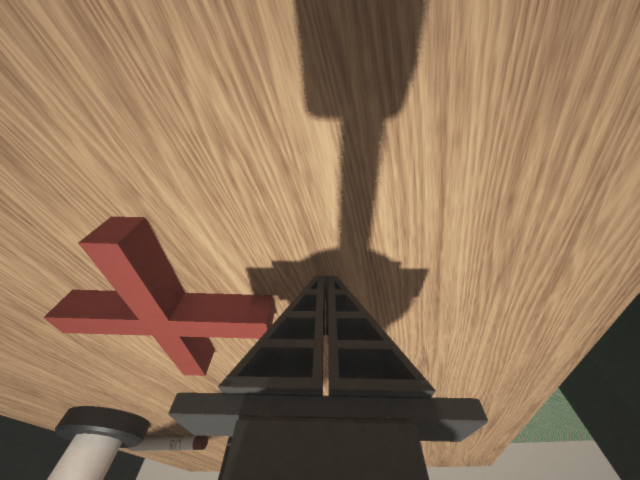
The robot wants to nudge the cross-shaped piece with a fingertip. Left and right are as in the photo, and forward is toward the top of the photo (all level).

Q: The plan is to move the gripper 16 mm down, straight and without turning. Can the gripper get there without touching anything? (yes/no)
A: no

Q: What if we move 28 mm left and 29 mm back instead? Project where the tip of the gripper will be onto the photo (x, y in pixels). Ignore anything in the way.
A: (276, 313)

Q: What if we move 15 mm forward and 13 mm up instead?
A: (326, 280)

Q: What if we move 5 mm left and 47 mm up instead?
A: (311, 385)
